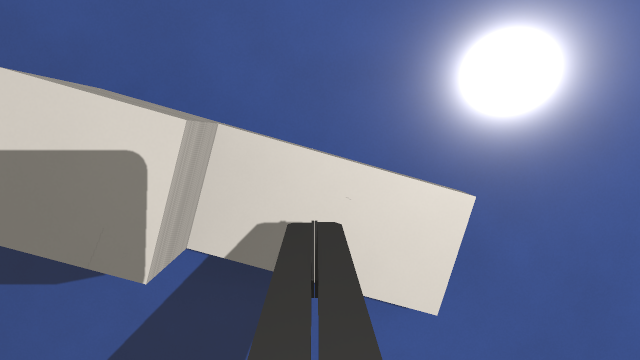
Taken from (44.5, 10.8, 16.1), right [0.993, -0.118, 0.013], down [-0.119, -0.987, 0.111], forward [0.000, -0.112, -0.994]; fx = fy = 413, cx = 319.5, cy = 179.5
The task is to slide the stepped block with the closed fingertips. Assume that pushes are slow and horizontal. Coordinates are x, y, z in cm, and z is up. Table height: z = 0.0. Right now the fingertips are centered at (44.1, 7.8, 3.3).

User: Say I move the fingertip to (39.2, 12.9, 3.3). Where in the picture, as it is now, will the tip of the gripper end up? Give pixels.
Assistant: (132, 85)

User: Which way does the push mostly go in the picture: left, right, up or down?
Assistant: left

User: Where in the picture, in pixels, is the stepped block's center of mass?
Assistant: (203, 189)

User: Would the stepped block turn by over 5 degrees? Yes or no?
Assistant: Yes
